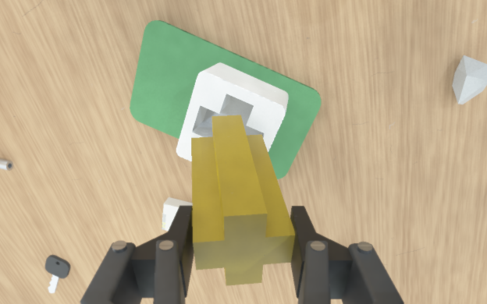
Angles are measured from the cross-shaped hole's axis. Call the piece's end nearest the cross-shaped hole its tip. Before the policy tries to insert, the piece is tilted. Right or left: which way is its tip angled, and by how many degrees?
Left, 15 degrees

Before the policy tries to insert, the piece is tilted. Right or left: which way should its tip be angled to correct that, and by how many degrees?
Right, 15 degrees

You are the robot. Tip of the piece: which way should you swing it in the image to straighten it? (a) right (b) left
a

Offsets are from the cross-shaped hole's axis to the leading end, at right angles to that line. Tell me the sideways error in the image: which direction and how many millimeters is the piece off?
Right, 1.3 mm

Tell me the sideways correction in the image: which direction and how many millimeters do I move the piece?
Left, 1.3 mm

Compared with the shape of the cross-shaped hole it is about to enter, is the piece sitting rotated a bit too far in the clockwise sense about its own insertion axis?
No

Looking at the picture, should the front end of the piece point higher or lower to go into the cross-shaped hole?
lower

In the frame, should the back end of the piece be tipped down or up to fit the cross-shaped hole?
up

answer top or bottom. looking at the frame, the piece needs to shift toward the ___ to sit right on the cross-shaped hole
top

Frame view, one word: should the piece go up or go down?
up
